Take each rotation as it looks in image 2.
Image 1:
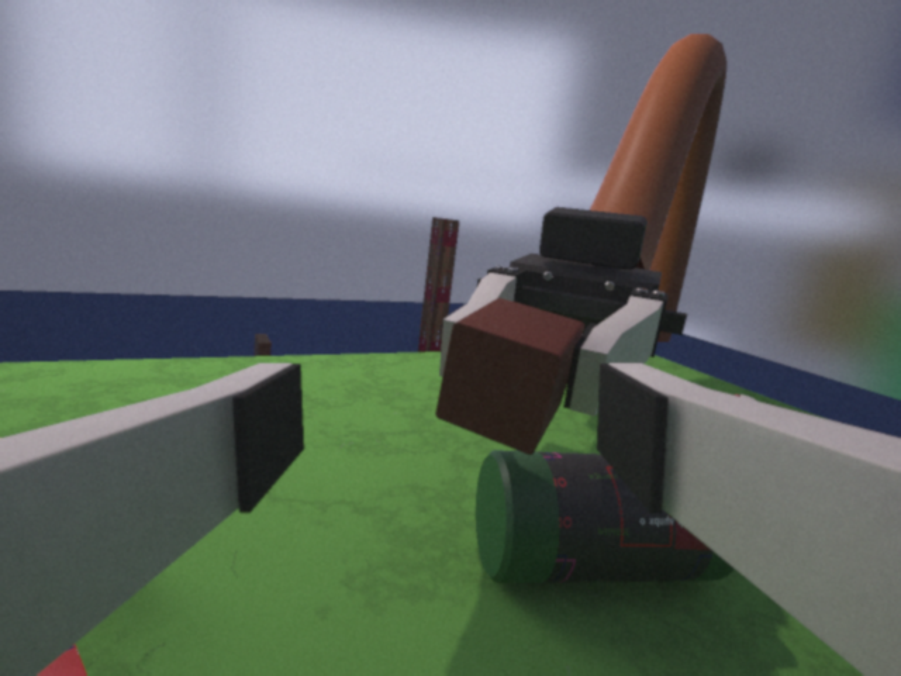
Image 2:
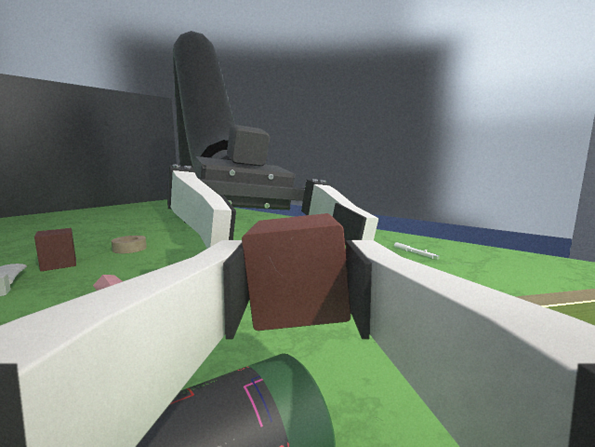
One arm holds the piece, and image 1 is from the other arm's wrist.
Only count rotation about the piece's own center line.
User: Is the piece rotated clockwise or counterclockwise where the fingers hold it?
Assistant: Counterclockwise
